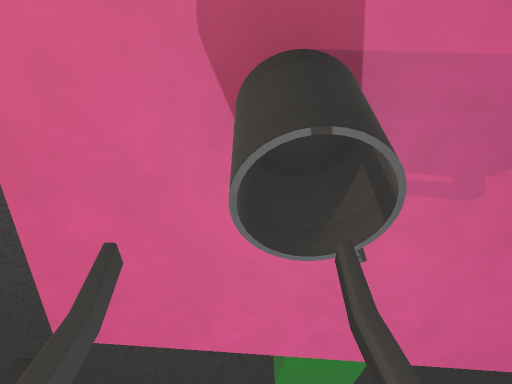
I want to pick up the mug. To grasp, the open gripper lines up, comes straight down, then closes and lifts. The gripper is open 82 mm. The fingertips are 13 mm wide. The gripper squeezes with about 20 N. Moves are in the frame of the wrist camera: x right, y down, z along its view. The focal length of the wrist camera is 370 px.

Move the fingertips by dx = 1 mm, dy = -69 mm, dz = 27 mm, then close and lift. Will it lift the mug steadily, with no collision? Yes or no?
No

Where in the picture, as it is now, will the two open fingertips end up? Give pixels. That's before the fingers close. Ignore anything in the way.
(144, 89) and (326, 88)
